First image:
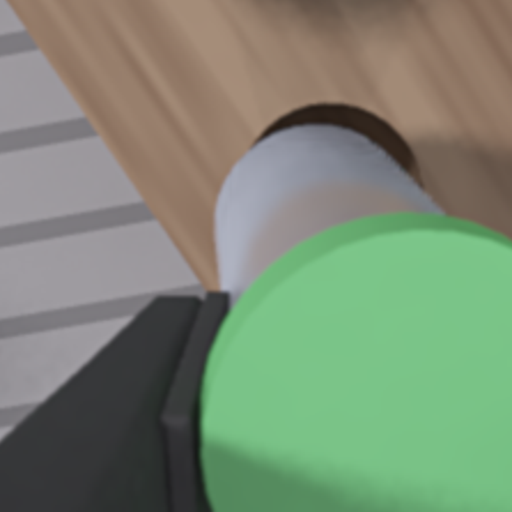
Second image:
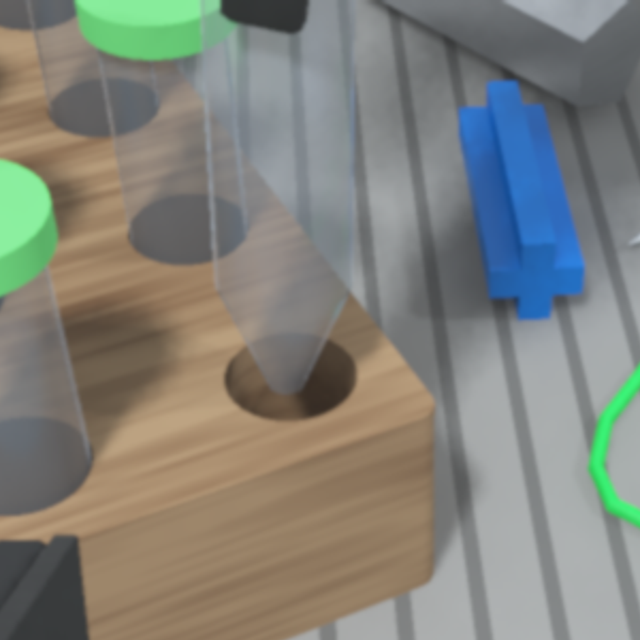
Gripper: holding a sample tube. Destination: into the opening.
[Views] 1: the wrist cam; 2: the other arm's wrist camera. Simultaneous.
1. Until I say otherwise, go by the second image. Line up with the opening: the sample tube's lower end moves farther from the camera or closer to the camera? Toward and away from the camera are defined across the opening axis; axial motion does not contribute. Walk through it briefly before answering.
Tip at (286, 385), opening at (290, 376)
Gap along the axis ≈ 1.1 mm
Pushed straight in, it lands at (286, 389)
Its miss has a component of 13.3 px closer to the camera
Scale that way ≈ 3.45 px/mm
Offset = 13.3 / 3.45 = 3.9 mm
Answer: farther
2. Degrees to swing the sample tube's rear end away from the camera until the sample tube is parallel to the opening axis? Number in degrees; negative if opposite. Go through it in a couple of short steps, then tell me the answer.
If it were straight, the sample tube would be seen about 48° from end-on
It's seen about 57° from end-on
Its rear end leans 57 - 48 = 9° farther from the camera, so its tip points closer to the camera
Answer: -9
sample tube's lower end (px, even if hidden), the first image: (301, 195)
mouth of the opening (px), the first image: (331, 195)
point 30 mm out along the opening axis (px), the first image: (316, 234)
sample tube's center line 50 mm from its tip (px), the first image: (341, 278)
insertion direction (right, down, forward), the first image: [0.01, -0.22, 0.98]
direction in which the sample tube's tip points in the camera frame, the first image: [-0.16, -0.24, 0.96]
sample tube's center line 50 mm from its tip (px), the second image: (280, 138)
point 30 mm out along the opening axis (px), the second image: (280, 249)
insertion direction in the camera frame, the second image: [-0.03, 0.68, 0.74]
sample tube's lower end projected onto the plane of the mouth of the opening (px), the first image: (302, 194)
